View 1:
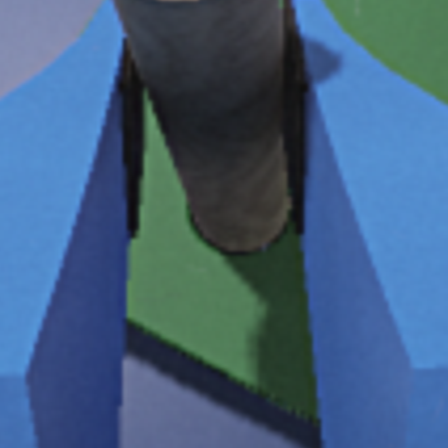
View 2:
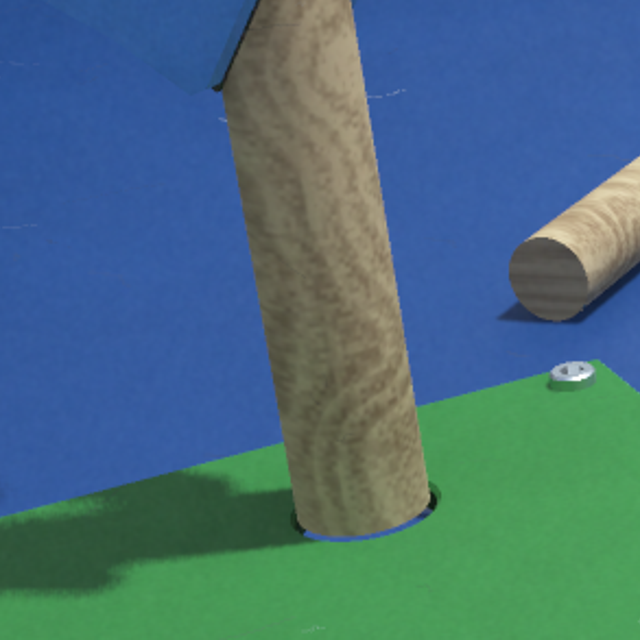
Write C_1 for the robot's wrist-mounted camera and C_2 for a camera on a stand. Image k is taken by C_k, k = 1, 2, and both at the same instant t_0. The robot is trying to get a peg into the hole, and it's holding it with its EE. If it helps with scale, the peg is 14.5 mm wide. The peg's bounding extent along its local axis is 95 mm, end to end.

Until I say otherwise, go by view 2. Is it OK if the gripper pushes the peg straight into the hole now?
Yes. It's lined up and straight, so slide it straight in.
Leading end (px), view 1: (240, 206)
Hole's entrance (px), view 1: (239, 205)
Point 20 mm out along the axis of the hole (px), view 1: (232, 172)
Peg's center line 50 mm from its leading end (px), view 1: (219, 103)
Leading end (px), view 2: (363, 506)
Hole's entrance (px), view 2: (365, 506)
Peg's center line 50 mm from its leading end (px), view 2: (289, 62)
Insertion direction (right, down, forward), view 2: [0.14, 0.95, 0.27]
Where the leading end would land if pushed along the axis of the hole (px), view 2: (364, 507)
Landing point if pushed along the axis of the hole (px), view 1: (240, 206)
